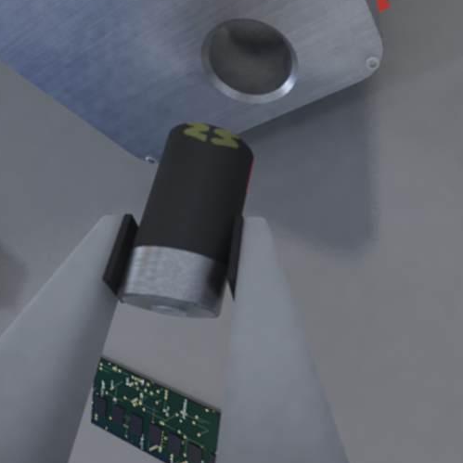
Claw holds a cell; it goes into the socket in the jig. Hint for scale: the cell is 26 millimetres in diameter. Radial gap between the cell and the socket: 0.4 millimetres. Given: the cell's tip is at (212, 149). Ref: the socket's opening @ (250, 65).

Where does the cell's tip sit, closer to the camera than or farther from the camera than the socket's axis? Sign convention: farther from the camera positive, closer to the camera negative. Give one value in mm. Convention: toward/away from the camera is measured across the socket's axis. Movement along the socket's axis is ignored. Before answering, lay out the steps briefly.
Leading end at (212, 149), socket at (250, 65)
Gap along the axis ≈ 27.2 mm
Pushed straight in, it lands at (221, 89)
Its miss has a component of 29.7 px farther from the camera
Scale that way ≈ 2.49 px/mm
Offset = 29.7 / 2.49 = 11.9 mm
So: 11.9

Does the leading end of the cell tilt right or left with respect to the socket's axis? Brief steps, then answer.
Leading end at (212, 149)
50 mm back along its center line: (169, 308)
If it were straight, that would be at (189, 302)
The difference has a component of 20.2 px left
At about 4.15 px/mm, that's 20.2 / 4.15 = 4.9 mm
Its back end leans asin(4.9 / 50) = 6° that way, so its leading end points right
So: right

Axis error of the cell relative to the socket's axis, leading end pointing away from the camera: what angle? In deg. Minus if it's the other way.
-9
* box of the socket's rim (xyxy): [207, 25, 291, 98]
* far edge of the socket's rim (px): (245, 97)
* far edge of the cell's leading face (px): (211, 170)
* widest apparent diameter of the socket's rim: 87 px
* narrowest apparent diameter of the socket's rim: 71 px
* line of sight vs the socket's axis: 38°
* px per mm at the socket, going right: 3.2
